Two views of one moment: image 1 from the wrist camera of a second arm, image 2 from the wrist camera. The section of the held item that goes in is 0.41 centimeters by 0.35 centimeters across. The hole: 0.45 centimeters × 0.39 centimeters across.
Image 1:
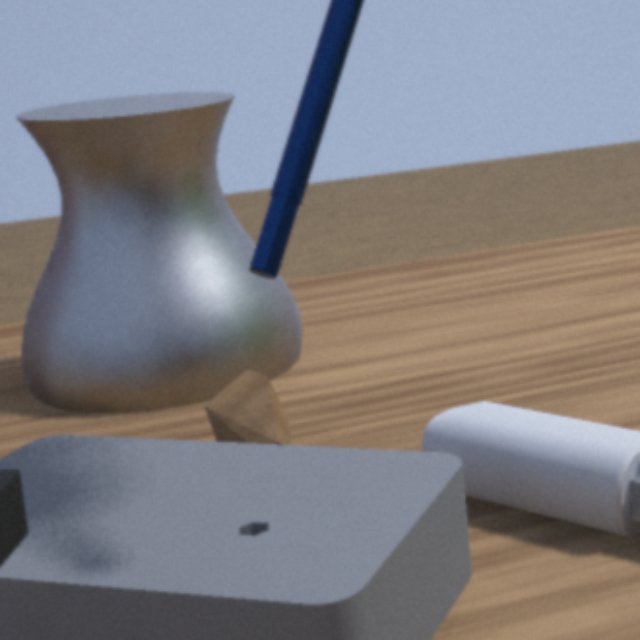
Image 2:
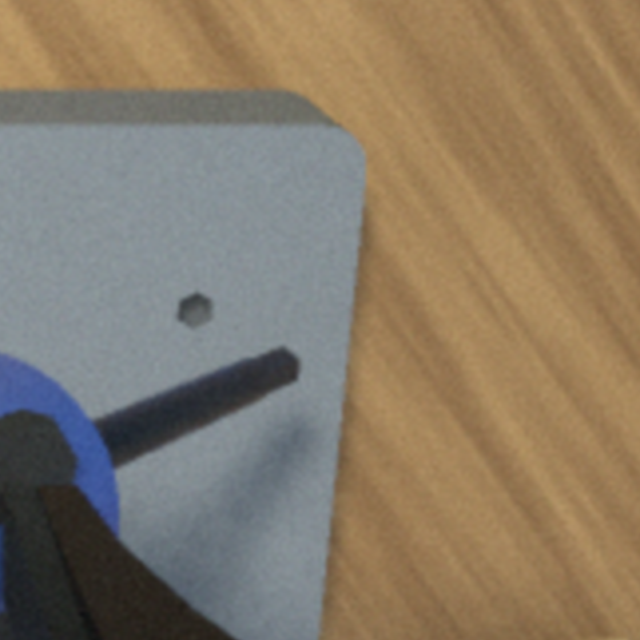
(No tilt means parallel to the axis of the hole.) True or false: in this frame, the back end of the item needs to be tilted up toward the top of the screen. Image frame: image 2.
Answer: False

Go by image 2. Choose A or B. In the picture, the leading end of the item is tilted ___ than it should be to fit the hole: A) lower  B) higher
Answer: A

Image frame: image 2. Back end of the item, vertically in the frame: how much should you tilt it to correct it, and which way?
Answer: 10.1°, down

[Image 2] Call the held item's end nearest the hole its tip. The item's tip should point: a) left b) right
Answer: a

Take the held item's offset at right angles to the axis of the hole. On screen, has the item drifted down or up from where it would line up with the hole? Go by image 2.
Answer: Up

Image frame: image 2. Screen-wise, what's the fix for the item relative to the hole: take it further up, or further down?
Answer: Take it further down on the screen.

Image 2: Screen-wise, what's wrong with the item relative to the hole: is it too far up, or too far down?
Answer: It's too far up on the screen.
